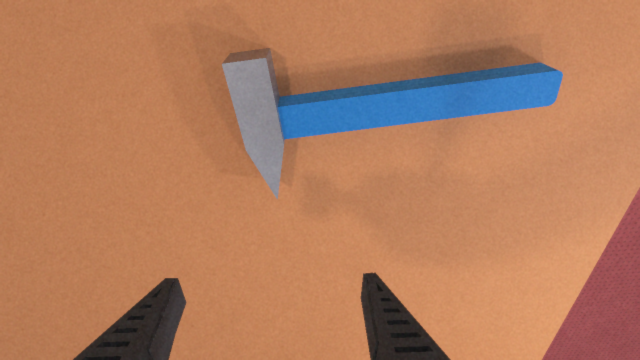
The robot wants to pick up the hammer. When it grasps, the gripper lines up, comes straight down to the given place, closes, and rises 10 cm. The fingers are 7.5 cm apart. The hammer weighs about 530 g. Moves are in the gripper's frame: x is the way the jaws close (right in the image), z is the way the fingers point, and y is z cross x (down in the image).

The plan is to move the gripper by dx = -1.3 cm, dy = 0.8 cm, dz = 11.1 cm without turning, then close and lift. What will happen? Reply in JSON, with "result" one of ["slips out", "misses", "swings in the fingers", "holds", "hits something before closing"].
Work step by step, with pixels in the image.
Open fingertips: (214, 167) and (320, 166)
Their height above the table: 3.1 cm
Way in: clear.
Between the pads: nothing. They close 0.4 cm short of it.
Answer: {"result": "misses"}
